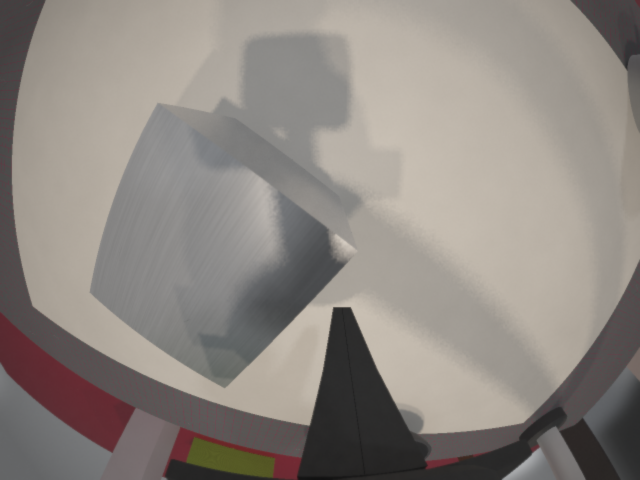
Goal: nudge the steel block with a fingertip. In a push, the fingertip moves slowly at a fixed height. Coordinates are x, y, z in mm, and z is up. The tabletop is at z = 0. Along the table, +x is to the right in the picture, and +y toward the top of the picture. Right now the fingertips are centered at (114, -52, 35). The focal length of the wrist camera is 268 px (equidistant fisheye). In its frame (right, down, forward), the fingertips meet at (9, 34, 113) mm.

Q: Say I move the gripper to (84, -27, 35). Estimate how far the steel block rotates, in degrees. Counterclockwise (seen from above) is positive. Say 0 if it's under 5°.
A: 0

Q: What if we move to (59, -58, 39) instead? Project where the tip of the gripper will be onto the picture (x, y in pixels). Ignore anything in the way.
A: (218, 330)
